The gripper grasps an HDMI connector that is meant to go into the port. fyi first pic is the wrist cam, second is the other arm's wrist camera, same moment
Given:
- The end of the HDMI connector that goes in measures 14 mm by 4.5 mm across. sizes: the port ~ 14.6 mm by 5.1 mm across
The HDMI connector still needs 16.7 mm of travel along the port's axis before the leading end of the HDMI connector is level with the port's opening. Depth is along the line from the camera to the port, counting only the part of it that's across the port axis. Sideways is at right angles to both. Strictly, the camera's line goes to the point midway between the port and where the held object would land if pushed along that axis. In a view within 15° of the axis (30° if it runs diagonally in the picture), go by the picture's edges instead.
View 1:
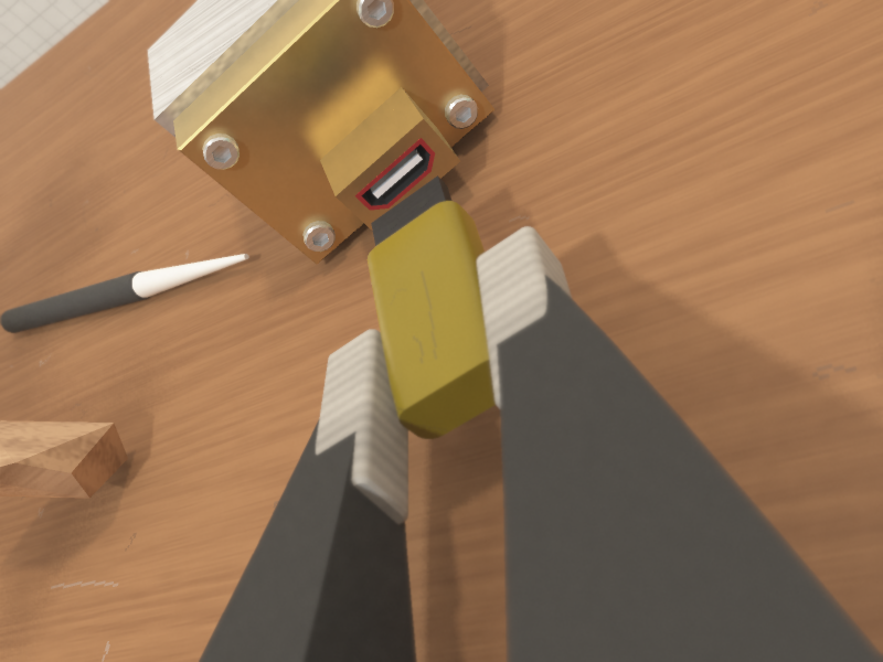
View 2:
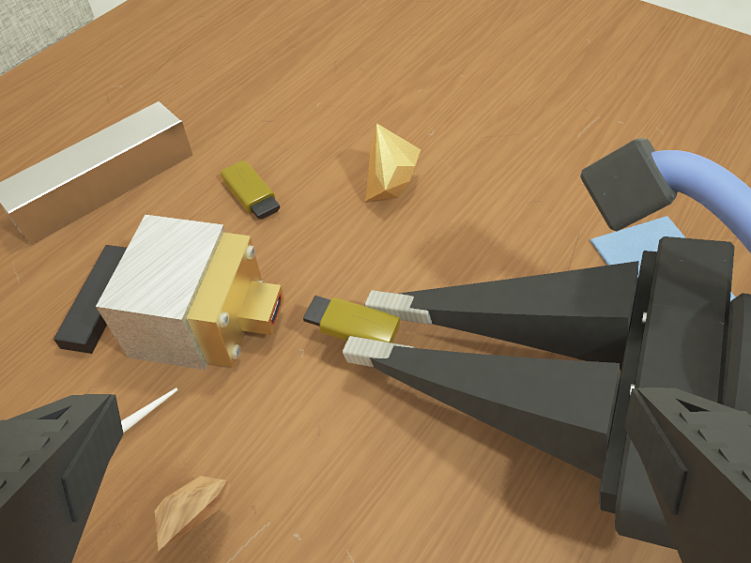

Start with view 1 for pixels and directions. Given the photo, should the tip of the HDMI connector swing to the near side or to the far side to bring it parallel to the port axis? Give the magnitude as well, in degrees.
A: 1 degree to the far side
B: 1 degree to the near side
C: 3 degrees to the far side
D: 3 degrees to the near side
C

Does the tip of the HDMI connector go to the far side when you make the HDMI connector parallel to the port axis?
yes

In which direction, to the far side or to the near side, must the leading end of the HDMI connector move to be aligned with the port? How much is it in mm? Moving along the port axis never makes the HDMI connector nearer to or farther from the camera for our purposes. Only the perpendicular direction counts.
far side, 4.2 mm

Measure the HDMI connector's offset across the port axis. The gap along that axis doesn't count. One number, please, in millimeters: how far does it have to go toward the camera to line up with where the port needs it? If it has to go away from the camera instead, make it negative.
-4.2 mm

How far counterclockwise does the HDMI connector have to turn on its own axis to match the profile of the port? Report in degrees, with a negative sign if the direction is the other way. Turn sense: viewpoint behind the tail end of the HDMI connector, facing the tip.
0

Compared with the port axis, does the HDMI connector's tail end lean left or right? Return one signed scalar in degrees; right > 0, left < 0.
-9

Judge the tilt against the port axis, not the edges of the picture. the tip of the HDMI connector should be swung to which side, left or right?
left

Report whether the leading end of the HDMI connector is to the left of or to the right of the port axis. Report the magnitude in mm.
left, 0.4 mm

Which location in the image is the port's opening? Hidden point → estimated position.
(398, 178)

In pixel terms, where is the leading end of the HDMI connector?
(411, 206)

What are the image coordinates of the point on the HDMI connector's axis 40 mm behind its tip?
(458, 386)

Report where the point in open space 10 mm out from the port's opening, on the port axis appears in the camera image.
(413, 204)

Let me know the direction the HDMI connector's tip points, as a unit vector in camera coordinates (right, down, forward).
[-0.18, -0.70, 0.69]

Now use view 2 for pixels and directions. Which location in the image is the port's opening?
(276, 310)

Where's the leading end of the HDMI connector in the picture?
(309, 309)

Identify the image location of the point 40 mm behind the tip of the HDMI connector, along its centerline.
(388, 333)

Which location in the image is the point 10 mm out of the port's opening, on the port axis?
(296, 313)

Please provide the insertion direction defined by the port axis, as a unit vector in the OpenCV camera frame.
[-0.98, -0.14, 0.14]

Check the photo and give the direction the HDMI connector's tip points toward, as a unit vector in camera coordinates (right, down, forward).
[-0.94, -0.27, 0.22]

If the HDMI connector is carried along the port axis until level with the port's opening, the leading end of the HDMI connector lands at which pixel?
(275, 304)

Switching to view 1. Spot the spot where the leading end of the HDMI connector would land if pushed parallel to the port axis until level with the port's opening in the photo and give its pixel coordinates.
(386, 162)
